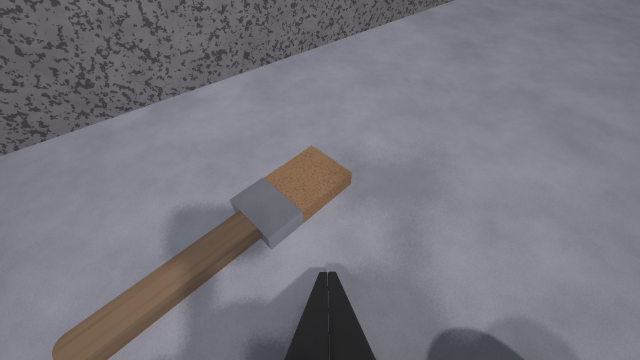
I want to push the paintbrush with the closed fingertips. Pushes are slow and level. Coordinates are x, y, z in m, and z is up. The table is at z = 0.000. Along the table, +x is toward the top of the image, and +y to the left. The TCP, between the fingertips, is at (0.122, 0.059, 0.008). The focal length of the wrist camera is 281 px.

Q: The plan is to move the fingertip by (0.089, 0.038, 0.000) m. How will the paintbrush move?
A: It slides, and turns counterclockwise by about 30° (seen from above).

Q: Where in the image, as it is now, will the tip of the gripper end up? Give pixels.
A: (273, 162)

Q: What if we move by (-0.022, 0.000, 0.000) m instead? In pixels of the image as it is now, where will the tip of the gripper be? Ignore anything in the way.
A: (328, 332)

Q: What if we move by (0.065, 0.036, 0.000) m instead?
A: (272, 188)

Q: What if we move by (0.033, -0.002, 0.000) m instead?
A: (329, 229)

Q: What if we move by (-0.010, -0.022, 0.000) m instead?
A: (373, 304)
